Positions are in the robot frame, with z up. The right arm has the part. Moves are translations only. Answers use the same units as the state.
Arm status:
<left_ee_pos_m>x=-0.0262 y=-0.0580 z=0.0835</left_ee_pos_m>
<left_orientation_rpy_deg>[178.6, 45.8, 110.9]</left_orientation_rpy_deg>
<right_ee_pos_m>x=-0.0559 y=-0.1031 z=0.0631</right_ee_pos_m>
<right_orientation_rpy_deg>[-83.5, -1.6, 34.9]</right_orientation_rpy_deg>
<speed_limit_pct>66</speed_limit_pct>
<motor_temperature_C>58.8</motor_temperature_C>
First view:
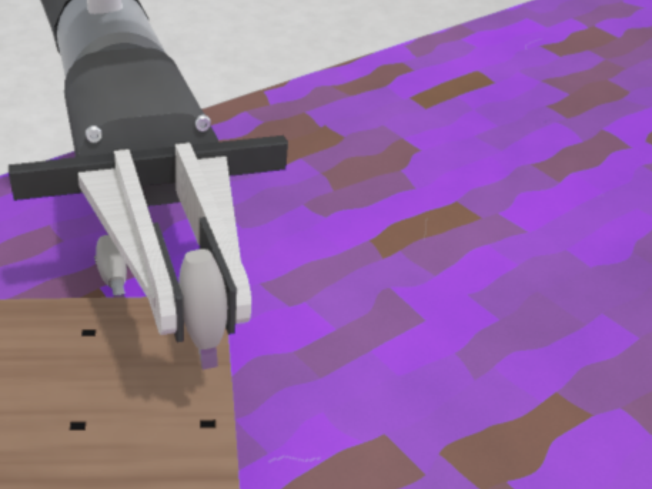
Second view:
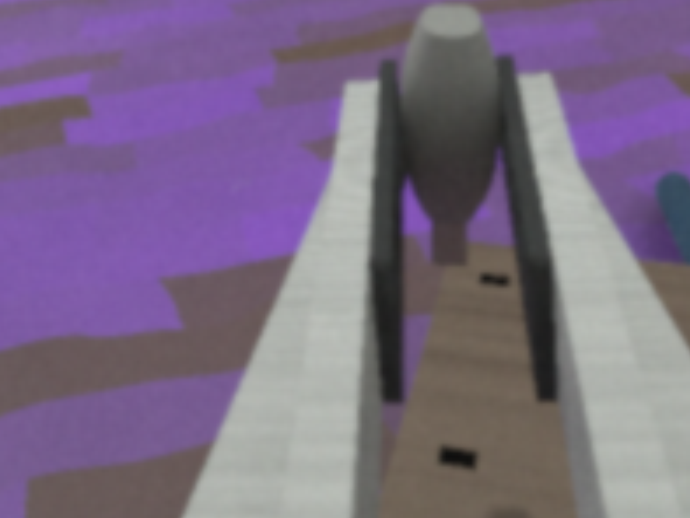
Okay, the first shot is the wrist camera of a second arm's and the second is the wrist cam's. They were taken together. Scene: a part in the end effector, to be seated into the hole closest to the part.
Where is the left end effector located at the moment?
x=-0.0262 y=-0.0580 z=0.0835
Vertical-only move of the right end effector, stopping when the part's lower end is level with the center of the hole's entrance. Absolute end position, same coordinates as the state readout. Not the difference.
x=-0.0559 y=-0.1031 z=0.0377
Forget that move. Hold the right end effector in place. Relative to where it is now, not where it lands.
x=0.0000 y=0.0000 z=0.0000
